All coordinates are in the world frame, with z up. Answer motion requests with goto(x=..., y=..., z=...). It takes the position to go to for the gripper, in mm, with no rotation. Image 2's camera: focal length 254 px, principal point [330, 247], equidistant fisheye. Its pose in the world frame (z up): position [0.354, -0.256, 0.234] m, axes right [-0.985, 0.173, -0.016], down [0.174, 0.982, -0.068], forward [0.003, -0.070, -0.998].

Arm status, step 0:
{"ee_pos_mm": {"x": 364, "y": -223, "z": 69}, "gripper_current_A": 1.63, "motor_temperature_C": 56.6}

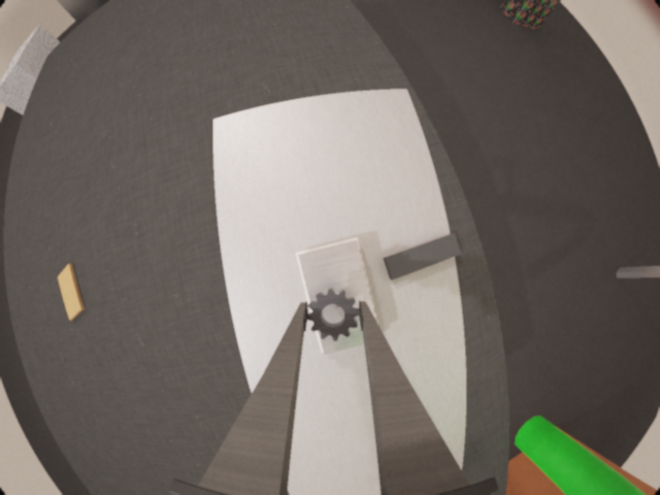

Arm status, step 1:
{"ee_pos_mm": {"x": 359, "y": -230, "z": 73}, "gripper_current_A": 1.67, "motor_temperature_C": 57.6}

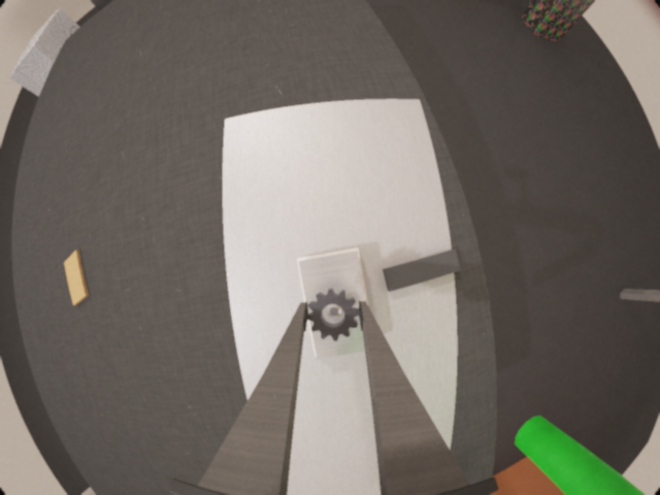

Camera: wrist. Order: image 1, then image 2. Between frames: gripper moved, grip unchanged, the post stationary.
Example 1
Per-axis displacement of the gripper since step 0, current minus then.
{"x": -5, "y": -7, "z": 4}

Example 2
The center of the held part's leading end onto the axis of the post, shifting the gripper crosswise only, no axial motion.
goto(x=359, y=-226, z=73)

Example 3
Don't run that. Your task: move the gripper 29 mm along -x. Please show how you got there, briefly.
Now at {"x": 359, "y": -230, "z": 73}
Move by {"x": -29, "y": 0, "z": 0}
x: 359 - 29 = 330
y: -230 + 0 = -230
z: 73 + 0 = 73
So: goto(x=330, y=-230, z=73)
